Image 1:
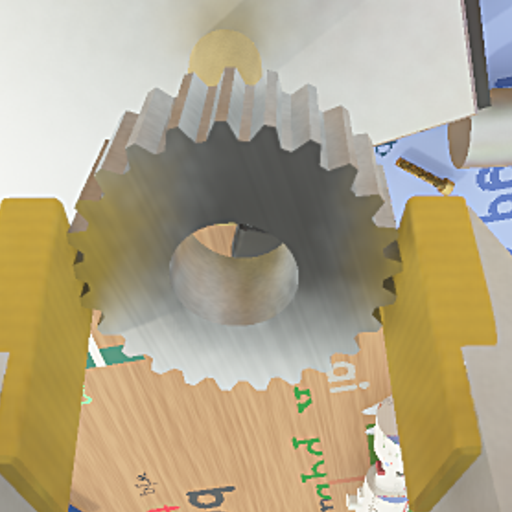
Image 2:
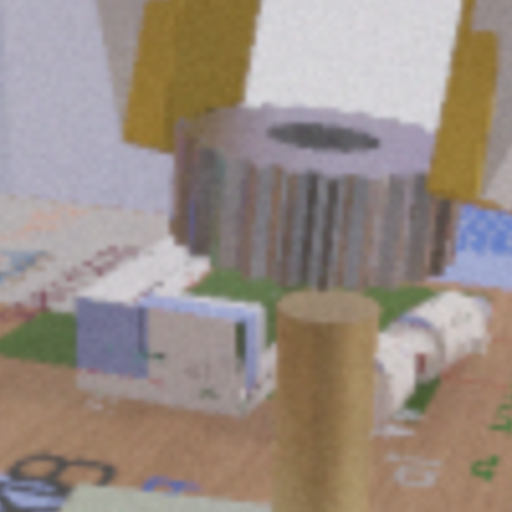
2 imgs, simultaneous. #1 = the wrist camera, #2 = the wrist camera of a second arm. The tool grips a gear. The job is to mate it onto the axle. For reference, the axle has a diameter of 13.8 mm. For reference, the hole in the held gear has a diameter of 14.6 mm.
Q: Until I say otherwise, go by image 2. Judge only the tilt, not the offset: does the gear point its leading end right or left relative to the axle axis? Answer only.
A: left
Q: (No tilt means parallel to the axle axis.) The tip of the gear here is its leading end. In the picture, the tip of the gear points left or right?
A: left
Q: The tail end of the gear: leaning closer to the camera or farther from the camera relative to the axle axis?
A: closer
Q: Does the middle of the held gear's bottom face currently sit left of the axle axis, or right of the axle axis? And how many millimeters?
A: left, 2 mm
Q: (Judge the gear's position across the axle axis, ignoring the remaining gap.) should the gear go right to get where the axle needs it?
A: yes
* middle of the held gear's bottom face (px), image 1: (240, 212)
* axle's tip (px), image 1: (223, 184)
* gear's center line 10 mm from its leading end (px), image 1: (235, 257)
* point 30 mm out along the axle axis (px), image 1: (220, 327)
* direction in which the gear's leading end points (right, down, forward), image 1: [0.03, -0.65, 0.76]
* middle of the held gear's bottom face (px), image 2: (312, 241)
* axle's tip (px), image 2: (328, 305)
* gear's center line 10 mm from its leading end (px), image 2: (320, 166)
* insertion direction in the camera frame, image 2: [-0.04, 0.93, 0.37]
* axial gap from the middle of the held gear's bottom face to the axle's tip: 9 mm
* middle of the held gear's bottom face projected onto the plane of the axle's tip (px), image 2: (310, 304)
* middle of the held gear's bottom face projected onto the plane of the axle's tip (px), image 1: (239, 178)
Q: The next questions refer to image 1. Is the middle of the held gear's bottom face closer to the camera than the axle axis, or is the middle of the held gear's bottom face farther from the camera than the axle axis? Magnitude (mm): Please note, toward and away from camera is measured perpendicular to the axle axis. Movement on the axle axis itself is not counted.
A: closer, 1 mm
